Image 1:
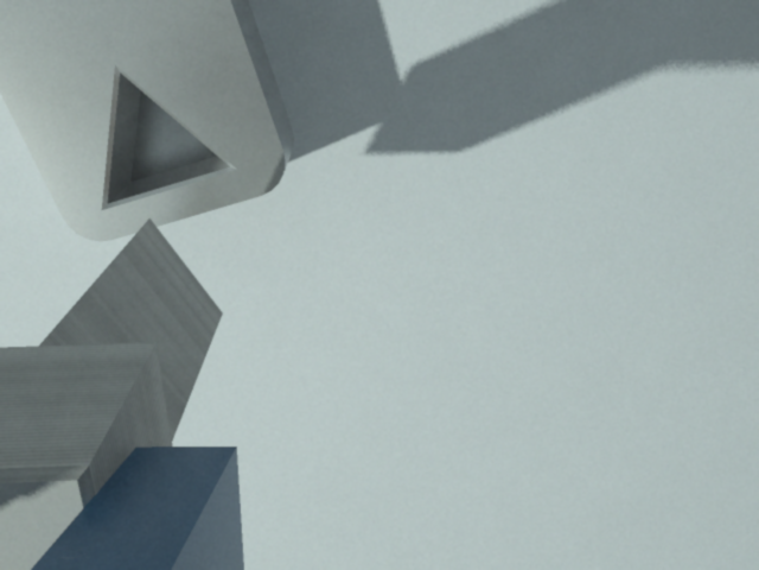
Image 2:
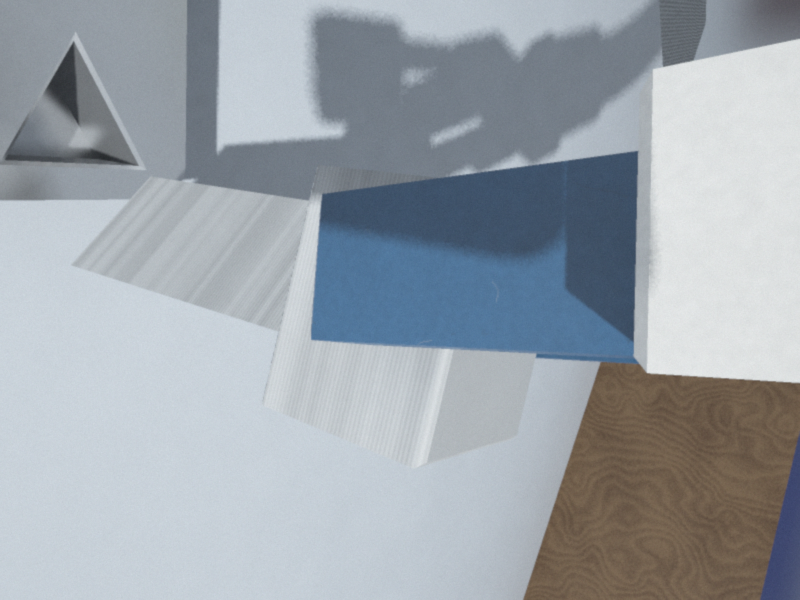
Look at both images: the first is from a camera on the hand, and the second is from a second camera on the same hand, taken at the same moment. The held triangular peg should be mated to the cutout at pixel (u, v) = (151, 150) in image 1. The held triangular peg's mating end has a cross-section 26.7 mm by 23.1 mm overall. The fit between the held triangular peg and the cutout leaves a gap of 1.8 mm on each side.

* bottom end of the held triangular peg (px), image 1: [159, 283]
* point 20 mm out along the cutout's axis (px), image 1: [127, 171]
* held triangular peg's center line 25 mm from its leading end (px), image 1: [127, 333]
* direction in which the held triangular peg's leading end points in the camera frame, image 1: [-0.03, -0.39, 0.92]
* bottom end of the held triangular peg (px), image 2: [135, 241]
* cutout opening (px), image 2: [78, 124]
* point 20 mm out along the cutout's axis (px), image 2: [126, 129]
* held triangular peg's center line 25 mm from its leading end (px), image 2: [207, 260]
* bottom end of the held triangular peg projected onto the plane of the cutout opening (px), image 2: [75, 224]
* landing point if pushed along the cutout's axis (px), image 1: [185, 243]
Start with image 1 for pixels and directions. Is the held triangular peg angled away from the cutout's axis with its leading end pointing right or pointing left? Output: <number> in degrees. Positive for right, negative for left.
-0.4
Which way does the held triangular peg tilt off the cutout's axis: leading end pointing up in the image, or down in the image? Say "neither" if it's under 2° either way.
neither
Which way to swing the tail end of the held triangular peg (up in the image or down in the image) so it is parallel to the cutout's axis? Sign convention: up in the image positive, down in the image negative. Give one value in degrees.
-1.0
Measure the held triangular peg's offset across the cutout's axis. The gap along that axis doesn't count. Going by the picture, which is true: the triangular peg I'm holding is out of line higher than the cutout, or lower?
lower
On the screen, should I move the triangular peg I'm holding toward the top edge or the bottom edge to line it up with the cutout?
top
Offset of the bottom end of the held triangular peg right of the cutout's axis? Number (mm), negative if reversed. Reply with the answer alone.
5.4
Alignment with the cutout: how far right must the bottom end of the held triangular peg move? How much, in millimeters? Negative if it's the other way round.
-5.4
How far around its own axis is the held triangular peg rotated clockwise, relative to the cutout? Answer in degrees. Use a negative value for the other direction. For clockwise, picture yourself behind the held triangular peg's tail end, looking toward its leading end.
15.3
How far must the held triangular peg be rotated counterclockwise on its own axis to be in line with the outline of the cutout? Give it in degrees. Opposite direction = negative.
15.3
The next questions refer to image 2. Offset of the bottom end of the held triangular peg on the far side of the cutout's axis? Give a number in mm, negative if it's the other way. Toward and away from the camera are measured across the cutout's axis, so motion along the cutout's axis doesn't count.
2.6
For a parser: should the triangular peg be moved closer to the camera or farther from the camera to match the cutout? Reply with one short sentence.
It should be moved closer to the camera.
